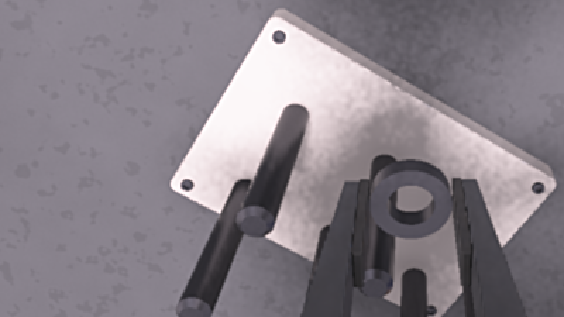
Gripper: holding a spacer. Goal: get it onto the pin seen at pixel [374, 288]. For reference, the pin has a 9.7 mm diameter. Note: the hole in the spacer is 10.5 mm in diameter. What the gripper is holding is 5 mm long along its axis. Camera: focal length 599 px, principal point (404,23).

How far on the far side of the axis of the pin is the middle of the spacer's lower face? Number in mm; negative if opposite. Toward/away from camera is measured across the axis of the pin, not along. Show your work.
Leading end at (410,192), pin at (374,288)
Gap along the axis ≈ 7.6 mm
Pushed straight on, it lands at (411,172)
Its miss has a component of 116.9 px closer to the camera
Scale that way ≈ 3.26 px/mm
Offset = 116.9 / 3.26 = 35.9 mm
Answer: -35.9
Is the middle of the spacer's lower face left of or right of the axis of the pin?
right
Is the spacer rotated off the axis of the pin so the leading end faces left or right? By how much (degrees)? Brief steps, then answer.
Leading end at (410,192)
10 mm back along its center line: (411,222)
If it were straight, that would be at (410,221)
The difference has a component of 0.8 px right
At about 4.74 px/mm, that's 0.8 / 4.74 = 0.2 mm
Its back end leans asin(0.2 / 10) = 1° that way, so its leading end points left
Answer: left, 1°
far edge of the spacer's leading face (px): (408,224)
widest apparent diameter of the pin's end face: 25 px
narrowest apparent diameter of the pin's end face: 19 px
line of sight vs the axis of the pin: 44°
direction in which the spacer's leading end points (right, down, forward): [0.00, -0.36, 0.93]
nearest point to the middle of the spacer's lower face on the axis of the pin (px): (372,311)
